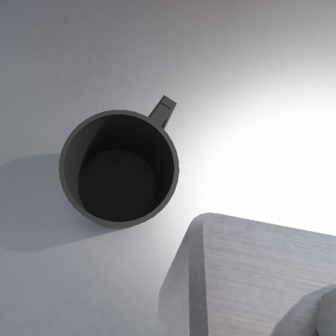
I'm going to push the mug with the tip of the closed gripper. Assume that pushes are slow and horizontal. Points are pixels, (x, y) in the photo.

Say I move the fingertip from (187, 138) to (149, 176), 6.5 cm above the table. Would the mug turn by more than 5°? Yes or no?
Yes
